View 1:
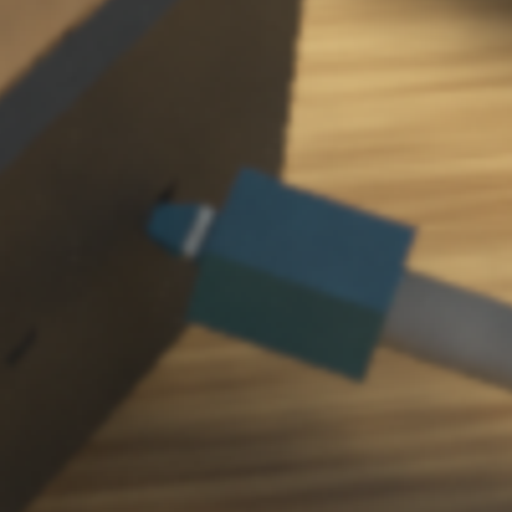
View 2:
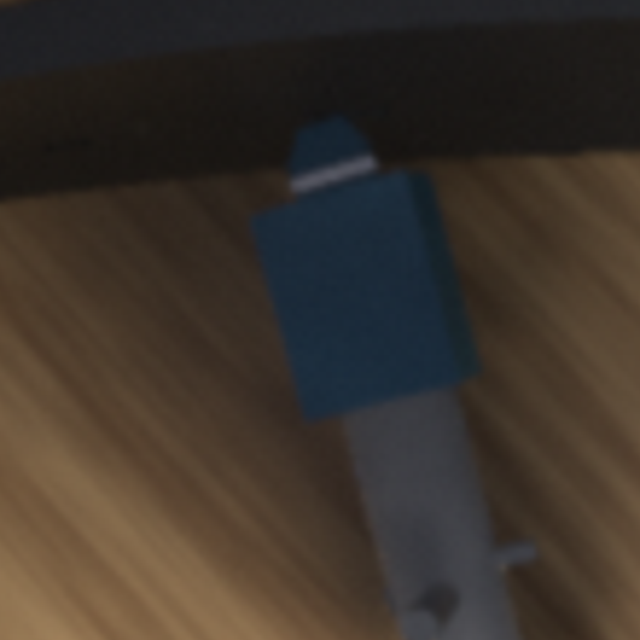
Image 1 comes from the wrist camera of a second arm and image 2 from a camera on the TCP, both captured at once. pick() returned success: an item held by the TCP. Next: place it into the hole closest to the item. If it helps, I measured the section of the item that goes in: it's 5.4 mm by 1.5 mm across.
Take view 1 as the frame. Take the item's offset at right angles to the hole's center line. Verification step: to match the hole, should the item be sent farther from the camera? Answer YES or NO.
YES
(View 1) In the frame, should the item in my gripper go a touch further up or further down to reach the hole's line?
up
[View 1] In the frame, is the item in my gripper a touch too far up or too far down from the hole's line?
down
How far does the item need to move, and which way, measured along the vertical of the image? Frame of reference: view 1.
1.2 mm toward the top
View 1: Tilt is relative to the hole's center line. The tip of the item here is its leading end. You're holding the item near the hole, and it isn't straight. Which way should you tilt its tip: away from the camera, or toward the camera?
away
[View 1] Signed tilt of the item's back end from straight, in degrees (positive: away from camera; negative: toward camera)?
+15°
